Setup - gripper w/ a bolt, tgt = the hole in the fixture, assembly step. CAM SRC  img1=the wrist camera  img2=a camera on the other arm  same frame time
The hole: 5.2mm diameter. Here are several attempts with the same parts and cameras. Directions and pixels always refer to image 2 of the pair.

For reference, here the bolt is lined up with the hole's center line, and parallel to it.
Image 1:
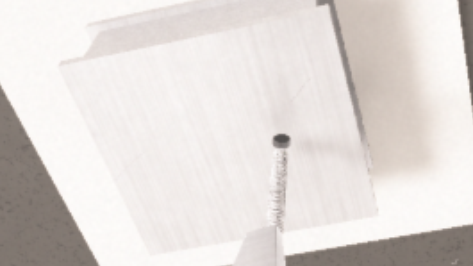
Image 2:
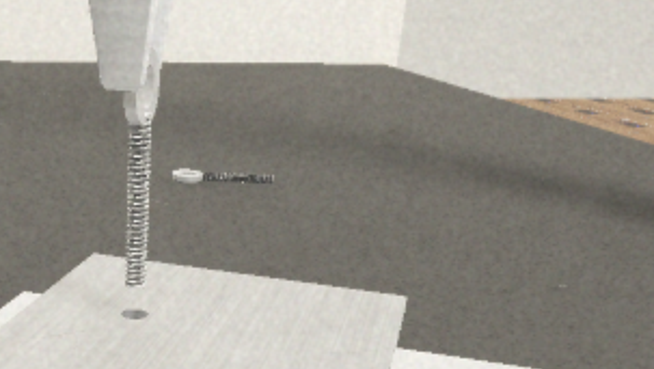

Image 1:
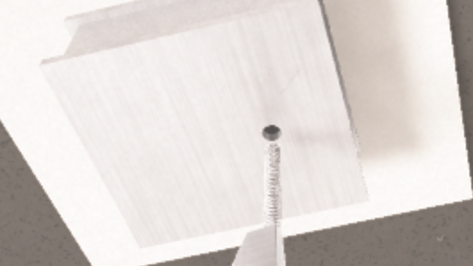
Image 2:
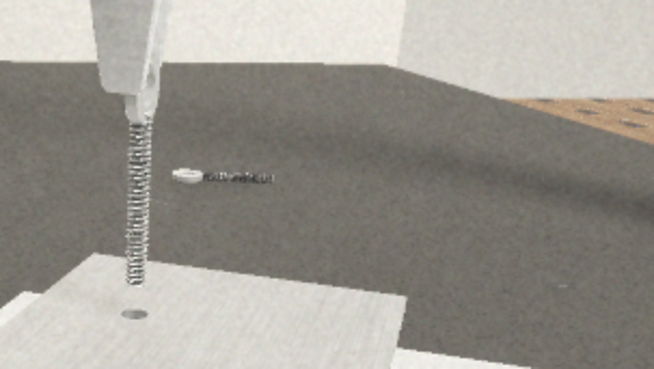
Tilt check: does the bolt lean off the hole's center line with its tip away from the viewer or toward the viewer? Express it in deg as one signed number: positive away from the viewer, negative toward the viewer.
0
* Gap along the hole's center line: 0.57 cm

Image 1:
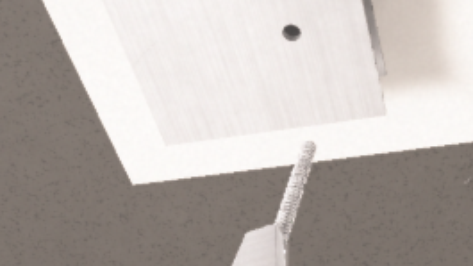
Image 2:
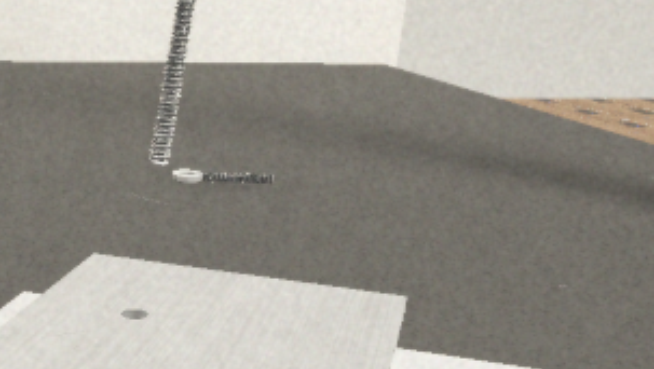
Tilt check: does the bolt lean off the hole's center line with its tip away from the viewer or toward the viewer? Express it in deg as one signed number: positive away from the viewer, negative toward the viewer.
1
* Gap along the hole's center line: 2.40 cm

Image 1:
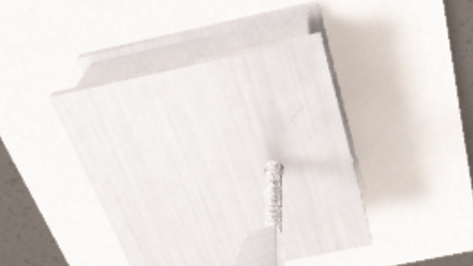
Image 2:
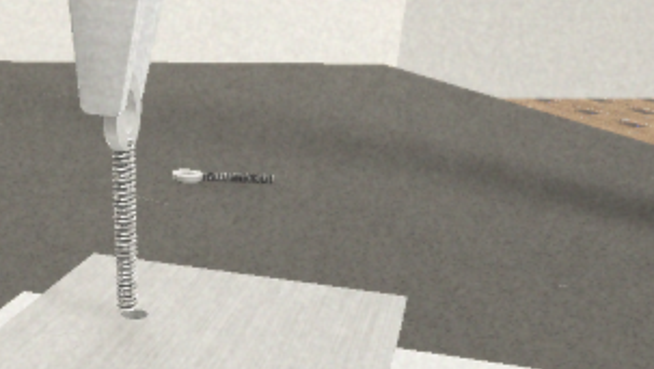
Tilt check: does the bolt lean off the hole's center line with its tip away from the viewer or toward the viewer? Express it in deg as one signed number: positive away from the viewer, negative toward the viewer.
2
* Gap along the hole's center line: 0.21 cm

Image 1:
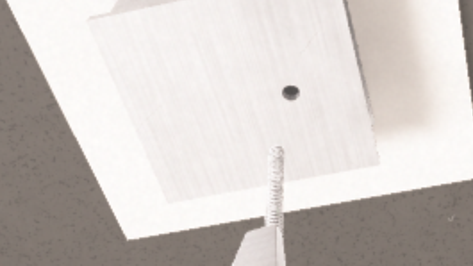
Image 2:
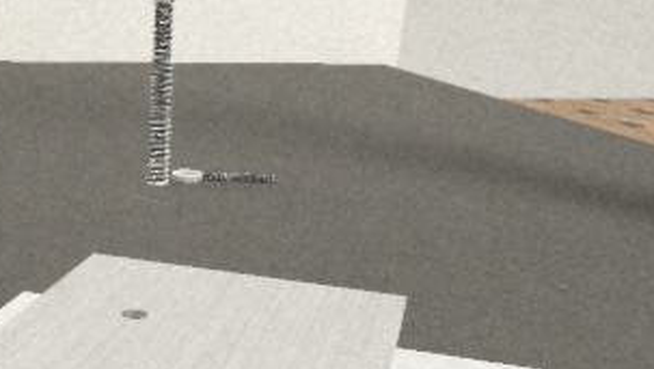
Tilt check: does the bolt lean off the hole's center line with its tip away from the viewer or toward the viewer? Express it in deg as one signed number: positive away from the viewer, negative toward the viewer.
-3
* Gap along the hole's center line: 2.46 cm
